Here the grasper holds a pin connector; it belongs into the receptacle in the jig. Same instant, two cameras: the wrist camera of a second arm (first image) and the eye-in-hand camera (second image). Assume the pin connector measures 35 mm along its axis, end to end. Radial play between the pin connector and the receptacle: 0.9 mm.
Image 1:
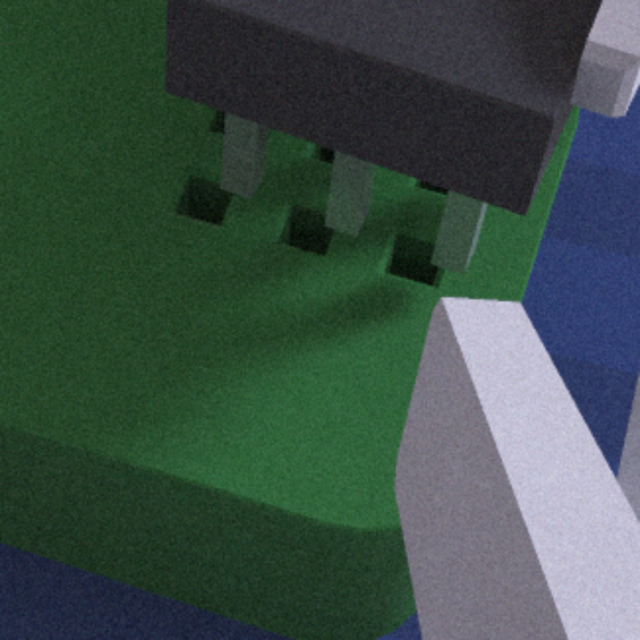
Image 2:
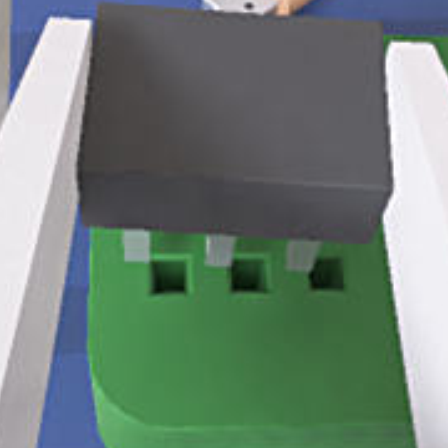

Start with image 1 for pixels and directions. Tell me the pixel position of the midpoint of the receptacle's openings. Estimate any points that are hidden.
[325, 183]
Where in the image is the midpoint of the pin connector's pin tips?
[366, 176]
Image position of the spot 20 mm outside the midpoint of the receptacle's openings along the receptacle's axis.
[342, 68]
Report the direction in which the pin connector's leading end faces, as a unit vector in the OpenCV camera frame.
[0.05, 0.46, 0.89]
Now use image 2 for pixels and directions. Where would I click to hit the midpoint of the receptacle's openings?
[246, 237]
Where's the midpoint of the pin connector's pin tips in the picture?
[219, 218]
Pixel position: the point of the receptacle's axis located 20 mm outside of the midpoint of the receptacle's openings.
[259, 174]
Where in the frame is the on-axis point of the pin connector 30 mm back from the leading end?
[235, 110]
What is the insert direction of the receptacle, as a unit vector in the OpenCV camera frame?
[-0.07, 0.54, 0.84]
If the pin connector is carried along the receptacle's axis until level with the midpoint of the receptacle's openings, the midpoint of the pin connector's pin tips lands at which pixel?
[217, 232]
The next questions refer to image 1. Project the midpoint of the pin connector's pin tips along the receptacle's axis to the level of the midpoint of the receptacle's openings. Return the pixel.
[362, 201]
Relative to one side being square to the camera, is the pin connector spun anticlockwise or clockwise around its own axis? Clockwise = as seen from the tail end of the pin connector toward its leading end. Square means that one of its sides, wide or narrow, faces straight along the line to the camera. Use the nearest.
Clockwise
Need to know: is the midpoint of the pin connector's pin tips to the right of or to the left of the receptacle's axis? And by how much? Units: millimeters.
Right, 4 mm
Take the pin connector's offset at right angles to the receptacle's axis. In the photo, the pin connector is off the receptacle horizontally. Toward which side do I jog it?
The left side
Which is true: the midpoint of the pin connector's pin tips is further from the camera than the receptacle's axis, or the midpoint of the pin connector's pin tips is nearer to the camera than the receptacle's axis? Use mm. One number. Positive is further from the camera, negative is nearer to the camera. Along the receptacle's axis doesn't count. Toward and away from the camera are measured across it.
-2
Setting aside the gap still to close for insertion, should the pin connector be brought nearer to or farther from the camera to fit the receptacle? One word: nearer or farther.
farther
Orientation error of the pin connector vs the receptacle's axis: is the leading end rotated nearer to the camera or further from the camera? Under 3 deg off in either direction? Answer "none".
none
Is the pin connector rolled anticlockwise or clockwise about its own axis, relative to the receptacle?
Clockwise
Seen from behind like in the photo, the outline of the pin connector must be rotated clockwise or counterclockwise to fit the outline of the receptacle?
counterclockwise
